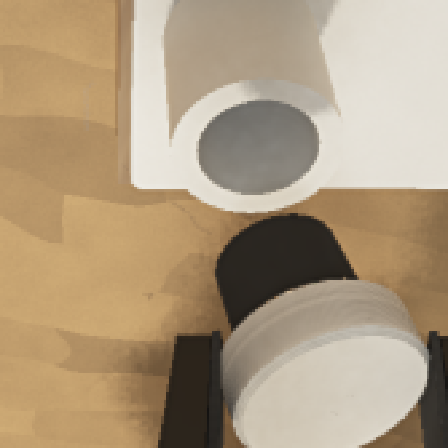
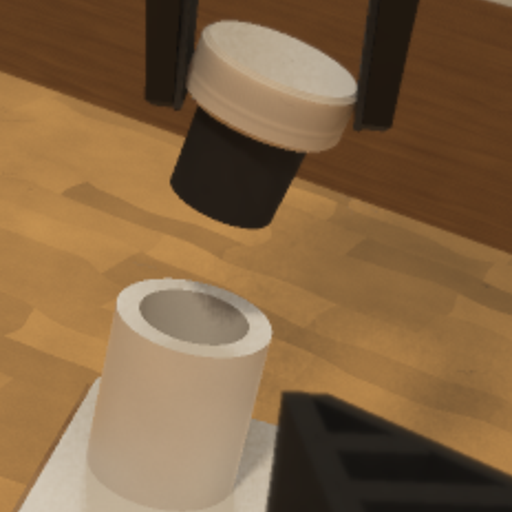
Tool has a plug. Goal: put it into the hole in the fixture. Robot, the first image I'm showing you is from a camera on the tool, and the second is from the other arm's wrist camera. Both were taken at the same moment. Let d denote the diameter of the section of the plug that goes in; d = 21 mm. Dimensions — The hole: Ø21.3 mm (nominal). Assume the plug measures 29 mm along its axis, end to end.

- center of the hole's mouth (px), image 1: [258, 149]
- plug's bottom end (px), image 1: [276, 261]
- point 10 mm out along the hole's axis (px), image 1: [265, 187]
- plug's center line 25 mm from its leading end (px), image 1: [327, 381]
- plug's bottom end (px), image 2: [221, 199]
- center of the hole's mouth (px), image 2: [194, 316]
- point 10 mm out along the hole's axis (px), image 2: [204, 269]
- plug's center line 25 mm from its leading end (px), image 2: [274, 77]
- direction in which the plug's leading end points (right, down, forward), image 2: [-0.34, 0.83, 0.45]
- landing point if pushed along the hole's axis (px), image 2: [193, 321]
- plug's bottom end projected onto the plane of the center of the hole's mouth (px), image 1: [258, 157]
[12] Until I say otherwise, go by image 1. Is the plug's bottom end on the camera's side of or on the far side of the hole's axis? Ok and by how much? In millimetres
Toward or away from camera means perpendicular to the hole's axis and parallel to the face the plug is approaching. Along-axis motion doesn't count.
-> far side, 2 mm
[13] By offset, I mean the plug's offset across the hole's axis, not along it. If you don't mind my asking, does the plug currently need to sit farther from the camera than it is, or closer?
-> closer
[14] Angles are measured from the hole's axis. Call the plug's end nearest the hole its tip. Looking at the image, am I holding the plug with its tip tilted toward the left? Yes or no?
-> Yes
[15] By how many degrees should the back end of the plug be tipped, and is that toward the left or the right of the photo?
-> 10°, toward the left.
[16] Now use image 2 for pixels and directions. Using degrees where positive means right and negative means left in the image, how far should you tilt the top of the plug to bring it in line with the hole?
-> -10°
